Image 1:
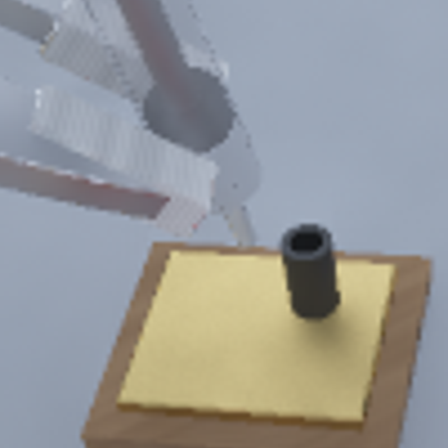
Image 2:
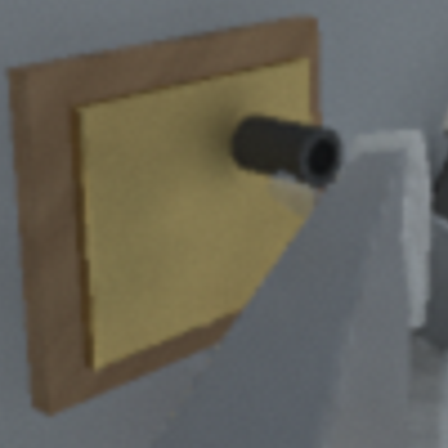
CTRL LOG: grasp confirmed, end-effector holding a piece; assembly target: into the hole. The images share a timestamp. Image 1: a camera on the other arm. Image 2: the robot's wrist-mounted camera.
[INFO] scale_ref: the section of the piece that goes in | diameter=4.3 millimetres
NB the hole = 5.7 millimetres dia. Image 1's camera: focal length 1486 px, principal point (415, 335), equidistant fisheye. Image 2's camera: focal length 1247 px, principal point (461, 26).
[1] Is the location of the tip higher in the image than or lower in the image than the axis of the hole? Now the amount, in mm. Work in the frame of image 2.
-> lower, 5.0 mm
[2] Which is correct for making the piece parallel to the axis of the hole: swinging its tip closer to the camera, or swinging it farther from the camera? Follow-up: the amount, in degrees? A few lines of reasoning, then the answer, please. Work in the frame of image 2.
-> If it were straight, the piece would be seen about 46° from end-on
It's seen about 46° from end-on
Its tail end leans 46 - 46 = 0°
=> 0°
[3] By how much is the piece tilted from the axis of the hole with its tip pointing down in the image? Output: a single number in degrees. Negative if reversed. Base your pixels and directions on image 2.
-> -13
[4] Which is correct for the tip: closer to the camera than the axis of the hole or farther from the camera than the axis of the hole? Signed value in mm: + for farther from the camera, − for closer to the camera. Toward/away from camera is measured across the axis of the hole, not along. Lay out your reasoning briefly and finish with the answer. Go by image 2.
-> Image 2: tip at (277, 184), hole at (322, 158)
Image 1: tip at (247, 240), hole at (306, 241)
Let g be the gap along the axis, d the offset away from image 2's camera, and s the offset downward in image 2
s ≈ 5.0 mm
In image 2 it looks -5.0 mm out along the axis: 0.73 g + 0.68 d - 0.01 s = -5.0
In image 1 it looks 1.7 mm out along the axis: 0.73 g - 0.44 d - 0.52 s = 1.7
Solving: g = 0.9 mm, d = -8.3 mm
=> -8.3
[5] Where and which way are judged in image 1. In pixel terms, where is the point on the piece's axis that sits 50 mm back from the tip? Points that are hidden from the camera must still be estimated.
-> (153, 34)
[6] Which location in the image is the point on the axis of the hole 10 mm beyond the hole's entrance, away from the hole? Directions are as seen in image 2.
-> (374, 170)
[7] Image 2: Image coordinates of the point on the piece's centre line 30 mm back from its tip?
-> (432, 280)
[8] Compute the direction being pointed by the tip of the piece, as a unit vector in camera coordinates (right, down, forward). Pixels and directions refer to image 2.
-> [-0.71, -0.30, 0.64]
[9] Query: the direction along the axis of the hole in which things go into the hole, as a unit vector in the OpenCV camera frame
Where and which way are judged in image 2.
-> [-0.79, -0.10, 0.61]
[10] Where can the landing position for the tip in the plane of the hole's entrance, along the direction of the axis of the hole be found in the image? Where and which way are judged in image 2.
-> (272, 183)
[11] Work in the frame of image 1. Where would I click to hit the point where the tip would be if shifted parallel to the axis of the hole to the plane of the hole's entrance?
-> (248, 244)
